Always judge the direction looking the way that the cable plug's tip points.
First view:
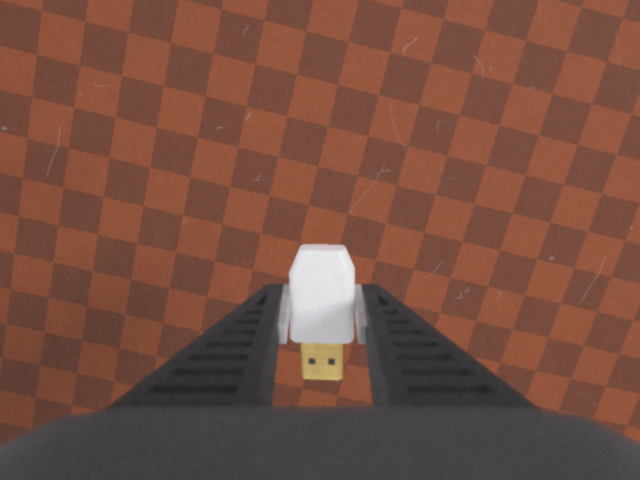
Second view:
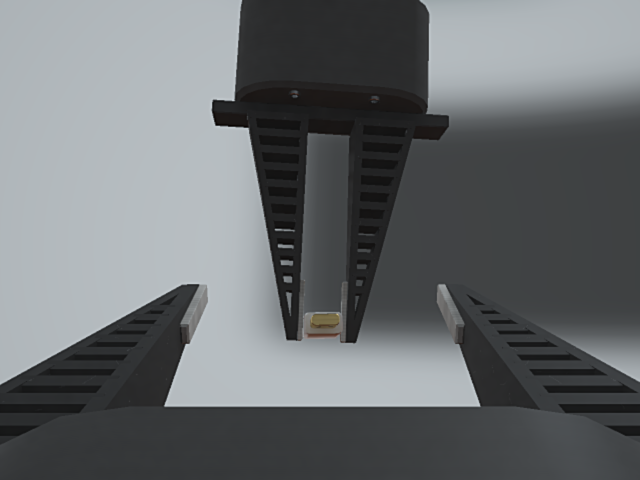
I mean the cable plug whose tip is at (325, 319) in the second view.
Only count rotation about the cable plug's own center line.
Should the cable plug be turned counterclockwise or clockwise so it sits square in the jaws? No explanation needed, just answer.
counterclockwise

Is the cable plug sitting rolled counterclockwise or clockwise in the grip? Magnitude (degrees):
clockwise, 4 degrees
